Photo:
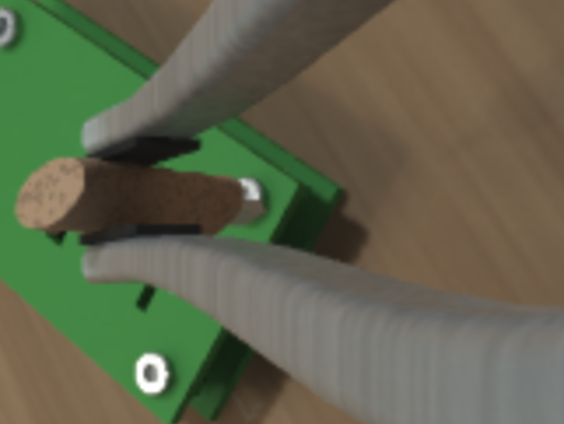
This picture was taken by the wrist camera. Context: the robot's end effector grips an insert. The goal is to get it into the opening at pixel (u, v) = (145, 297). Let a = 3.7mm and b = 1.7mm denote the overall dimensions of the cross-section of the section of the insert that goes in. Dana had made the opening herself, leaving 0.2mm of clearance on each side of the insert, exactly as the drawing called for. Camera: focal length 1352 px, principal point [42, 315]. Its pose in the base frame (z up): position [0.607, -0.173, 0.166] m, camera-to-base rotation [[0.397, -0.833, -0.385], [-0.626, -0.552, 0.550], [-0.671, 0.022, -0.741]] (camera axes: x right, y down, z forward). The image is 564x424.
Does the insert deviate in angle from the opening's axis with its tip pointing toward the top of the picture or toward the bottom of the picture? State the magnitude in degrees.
1.3° down
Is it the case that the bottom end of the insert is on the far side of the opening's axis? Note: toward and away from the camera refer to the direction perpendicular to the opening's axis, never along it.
no
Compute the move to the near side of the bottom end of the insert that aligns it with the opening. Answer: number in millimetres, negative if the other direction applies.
-24
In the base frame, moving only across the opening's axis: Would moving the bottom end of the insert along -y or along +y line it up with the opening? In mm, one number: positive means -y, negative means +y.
-14
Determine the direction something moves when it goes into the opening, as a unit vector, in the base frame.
[0.00, 0.00, -1.00]
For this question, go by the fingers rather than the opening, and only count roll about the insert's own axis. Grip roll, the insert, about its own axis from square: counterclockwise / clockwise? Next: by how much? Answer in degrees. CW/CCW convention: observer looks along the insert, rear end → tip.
Can't tell exactly from this view: probably between 5.0° counterclockwise and 45.0° counterclockwise. A closer look or another angle would help.
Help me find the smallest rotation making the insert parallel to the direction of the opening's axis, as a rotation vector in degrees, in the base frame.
[1, -1, 0]
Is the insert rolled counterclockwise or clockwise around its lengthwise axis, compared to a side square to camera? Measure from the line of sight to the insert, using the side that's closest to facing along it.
counterclockwise
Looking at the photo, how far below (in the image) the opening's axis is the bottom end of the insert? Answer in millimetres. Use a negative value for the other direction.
-11
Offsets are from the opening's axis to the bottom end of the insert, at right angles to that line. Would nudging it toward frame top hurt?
Yes
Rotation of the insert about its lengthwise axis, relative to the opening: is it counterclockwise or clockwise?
clockwise
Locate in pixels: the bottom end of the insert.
[252, 213]
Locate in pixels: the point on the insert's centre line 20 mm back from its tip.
[157, 204]
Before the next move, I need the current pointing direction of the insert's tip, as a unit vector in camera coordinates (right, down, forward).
[0.67, 0.00, 0.74]
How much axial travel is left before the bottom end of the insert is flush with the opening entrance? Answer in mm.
9 mm
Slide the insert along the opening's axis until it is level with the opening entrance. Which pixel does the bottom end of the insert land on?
[290, 215]
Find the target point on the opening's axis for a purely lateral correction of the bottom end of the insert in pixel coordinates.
[106, 298]
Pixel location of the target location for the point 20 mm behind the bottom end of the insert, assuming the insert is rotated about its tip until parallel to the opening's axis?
[157, 207]
